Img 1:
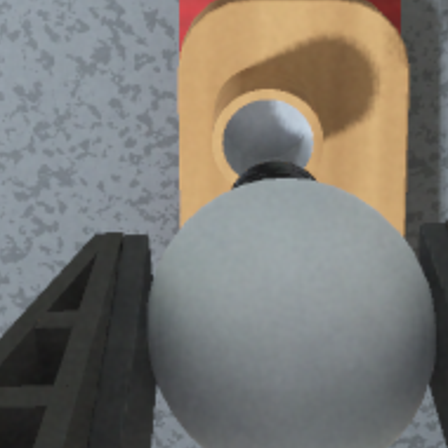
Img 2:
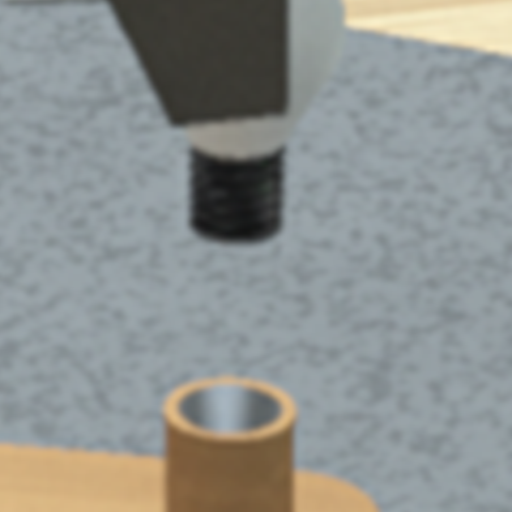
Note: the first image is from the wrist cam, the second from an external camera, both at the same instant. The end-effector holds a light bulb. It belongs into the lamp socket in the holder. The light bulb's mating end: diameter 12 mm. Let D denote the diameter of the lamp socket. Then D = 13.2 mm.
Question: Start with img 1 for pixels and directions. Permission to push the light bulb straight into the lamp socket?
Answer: Yes. It's lined up and straight, so slide it straight in.
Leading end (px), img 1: [275, 206]
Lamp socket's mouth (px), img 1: [267, 143]
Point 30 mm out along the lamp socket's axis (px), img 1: [278, 226]
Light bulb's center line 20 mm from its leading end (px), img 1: [284, 285]
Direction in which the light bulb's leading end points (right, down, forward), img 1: [0.04, -0.17, 0.99]
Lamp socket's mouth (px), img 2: [230, 408]
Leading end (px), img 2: [235, 226]
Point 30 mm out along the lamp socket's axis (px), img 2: [233, 187]
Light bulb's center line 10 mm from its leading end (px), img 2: [236, 151]
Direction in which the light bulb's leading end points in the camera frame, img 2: [-0.06, 0.84, 0.55]
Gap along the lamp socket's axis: 24.9 mm
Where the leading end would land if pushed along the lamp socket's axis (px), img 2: [233, 408]
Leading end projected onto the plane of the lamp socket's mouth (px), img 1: [267, 140]
